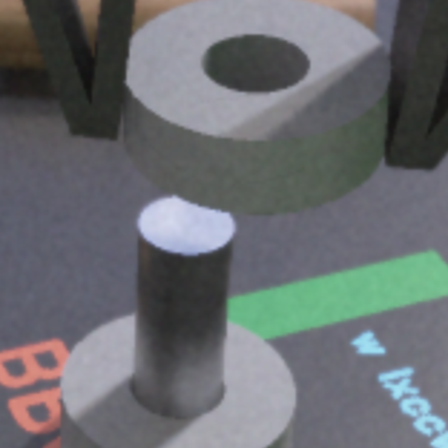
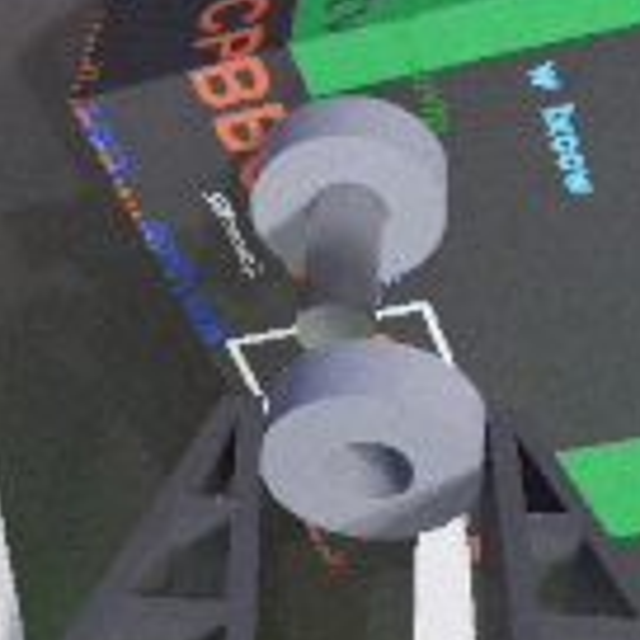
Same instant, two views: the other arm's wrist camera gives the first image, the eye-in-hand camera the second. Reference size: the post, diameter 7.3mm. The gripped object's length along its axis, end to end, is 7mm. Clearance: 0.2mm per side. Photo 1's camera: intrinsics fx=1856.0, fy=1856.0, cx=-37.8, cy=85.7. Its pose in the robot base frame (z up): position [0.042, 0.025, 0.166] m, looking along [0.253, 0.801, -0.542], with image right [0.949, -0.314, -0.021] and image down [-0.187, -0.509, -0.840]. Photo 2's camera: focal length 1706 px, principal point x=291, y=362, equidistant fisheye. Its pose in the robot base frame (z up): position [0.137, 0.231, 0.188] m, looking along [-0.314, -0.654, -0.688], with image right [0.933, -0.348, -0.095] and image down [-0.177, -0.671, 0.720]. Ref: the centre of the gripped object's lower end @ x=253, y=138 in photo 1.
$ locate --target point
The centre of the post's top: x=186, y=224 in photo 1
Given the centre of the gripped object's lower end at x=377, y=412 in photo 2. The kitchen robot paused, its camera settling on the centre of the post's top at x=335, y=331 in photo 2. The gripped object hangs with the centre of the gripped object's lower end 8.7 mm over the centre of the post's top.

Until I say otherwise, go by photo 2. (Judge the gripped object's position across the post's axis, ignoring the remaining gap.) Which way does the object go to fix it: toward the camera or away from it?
Toward the camera, 1 mm.

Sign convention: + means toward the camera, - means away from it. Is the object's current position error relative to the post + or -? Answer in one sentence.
The error is -.

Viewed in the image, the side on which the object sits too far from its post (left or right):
Right

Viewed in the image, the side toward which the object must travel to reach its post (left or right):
Left
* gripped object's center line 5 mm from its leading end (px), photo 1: x=254, y=82
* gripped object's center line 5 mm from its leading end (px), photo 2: x=372, y=456
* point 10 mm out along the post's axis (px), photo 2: x=326, y=413
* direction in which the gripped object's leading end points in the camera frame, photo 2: [0.14, -0.73, 0.67]
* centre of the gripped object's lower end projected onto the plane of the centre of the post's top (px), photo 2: x=383, y=342
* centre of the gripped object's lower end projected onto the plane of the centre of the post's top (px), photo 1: x=245, y=232

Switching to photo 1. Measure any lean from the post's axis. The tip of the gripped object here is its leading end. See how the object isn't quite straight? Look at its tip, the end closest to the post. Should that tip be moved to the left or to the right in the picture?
Left

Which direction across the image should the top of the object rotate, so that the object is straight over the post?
Right

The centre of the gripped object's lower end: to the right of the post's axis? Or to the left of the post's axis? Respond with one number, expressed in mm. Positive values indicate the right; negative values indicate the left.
5

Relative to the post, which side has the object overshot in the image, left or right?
Right
